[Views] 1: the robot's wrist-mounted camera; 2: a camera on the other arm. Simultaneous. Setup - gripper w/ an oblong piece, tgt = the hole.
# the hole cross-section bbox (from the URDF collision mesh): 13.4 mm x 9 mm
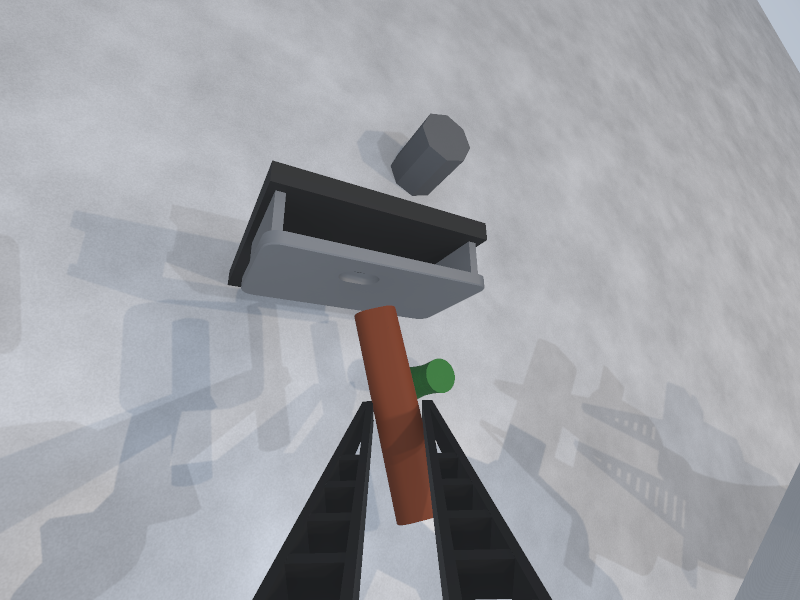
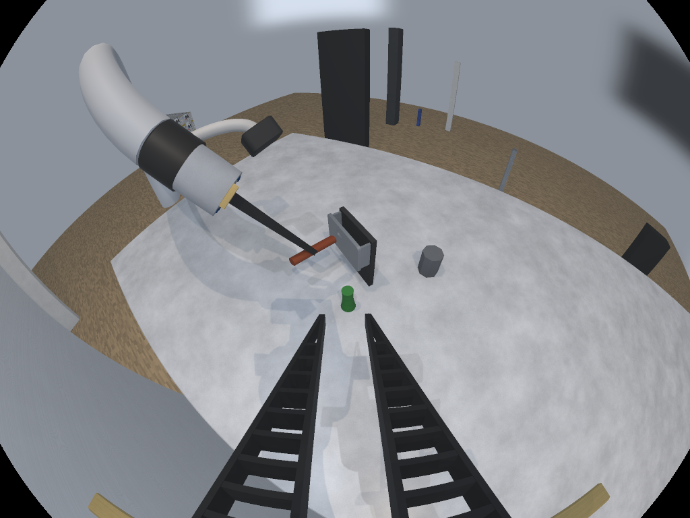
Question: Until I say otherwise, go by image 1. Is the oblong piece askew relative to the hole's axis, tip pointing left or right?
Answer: left

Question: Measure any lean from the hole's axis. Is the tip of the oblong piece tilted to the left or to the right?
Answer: The tip is tilted to the left.

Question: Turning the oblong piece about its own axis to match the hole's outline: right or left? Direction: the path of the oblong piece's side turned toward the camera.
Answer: right
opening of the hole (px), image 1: (359,278)
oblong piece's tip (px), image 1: (374,312)
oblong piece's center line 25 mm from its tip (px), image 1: (392,391)
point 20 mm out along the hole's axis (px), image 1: (357,338)
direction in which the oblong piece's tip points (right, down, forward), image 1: [-0.23, -0.92, 0.31]
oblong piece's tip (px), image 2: (333,238)
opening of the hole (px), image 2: (339,234)
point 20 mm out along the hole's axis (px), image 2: (325,240)
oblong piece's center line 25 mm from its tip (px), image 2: (316,248)
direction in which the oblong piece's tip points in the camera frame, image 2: [0.75, -0.46, 0.48]
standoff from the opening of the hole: 11.3 mm
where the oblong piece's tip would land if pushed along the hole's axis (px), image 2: (341,235)
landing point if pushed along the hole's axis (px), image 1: (375,278)
